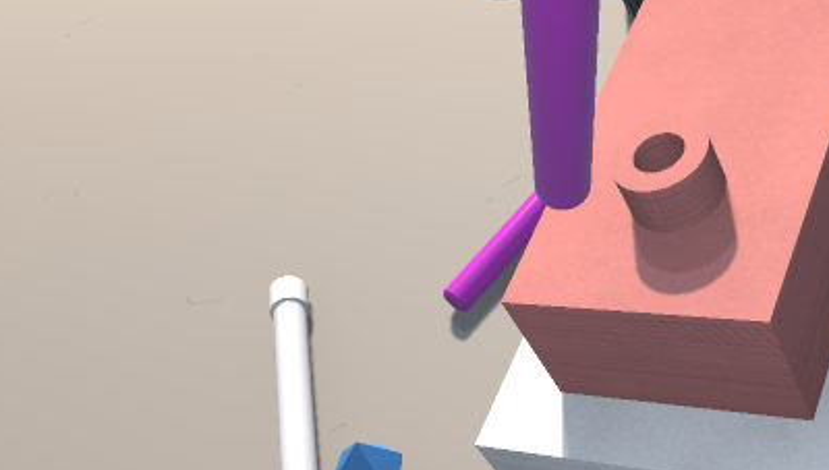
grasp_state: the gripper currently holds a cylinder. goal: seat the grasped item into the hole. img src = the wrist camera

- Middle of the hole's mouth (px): x=658, y=152
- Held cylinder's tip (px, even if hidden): x=562, y=185
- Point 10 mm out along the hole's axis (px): x=636, y=106
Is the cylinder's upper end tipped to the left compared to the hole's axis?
No
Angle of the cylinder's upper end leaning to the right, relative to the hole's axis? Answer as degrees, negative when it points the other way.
+11.0
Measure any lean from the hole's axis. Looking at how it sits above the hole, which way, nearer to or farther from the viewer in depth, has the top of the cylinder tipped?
Toward the viewer
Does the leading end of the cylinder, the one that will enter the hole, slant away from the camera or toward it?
away
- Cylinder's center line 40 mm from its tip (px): x=561, y=53
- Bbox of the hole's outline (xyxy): [632, 132, 684, 172]
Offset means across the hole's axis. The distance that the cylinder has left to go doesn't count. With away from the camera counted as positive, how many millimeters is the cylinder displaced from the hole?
-17.9 mm
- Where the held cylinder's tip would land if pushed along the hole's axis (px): x=609, y=269
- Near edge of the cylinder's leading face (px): x=569, y=205
